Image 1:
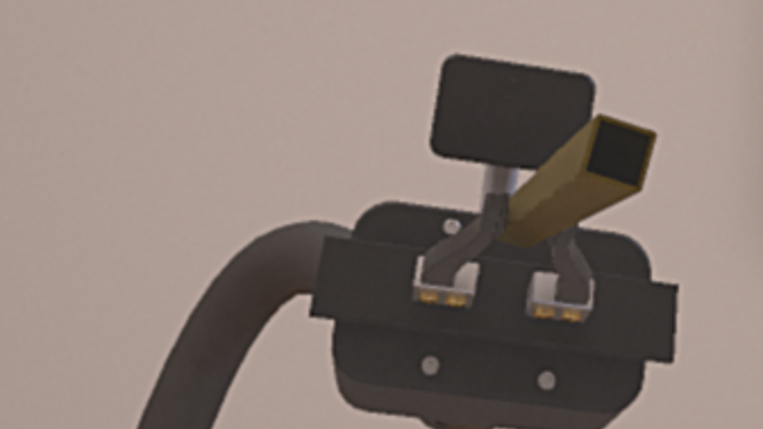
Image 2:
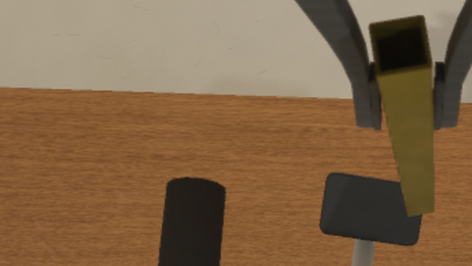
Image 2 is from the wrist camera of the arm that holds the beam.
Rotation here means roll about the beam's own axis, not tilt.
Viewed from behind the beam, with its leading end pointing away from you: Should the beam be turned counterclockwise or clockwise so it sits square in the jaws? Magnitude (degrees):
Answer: 9° clockwise
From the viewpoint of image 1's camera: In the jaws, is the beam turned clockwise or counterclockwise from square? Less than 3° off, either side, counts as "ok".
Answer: Clockwise
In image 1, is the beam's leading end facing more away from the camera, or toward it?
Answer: Toward
